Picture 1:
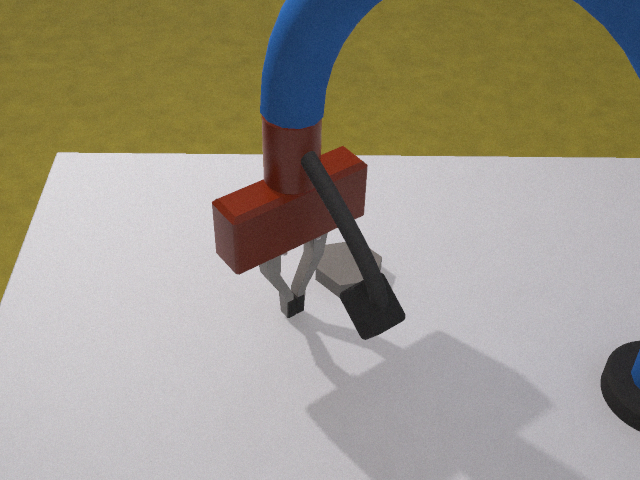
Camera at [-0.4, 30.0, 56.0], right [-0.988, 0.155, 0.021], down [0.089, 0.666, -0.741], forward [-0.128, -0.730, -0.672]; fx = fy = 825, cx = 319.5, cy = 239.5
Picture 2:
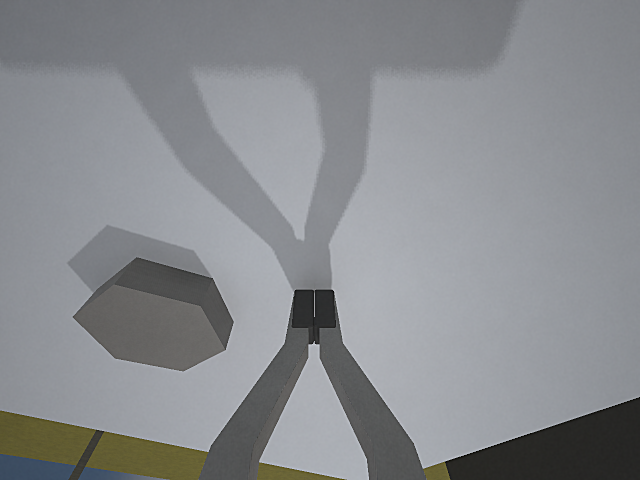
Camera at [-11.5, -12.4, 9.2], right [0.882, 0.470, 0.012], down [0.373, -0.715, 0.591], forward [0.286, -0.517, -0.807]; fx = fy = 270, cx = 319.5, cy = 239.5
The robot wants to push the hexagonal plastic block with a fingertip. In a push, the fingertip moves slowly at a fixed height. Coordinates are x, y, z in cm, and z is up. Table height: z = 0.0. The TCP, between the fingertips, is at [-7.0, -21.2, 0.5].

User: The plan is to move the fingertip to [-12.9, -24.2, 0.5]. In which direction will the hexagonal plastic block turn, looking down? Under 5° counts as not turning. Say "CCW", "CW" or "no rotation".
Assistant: CCW

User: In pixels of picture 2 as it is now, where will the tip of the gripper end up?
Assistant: [172, 298]

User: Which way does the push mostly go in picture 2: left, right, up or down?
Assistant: left

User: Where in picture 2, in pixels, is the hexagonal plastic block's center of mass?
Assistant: [162, 319]

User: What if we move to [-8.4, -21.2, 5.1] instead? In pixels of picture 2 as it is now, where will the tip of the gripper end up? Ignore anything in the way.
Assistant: [273, 395]

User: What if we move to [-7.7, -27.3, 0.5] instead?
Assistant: [256, 357]

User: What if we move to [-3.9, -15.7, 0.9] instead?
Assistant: [448, 247]
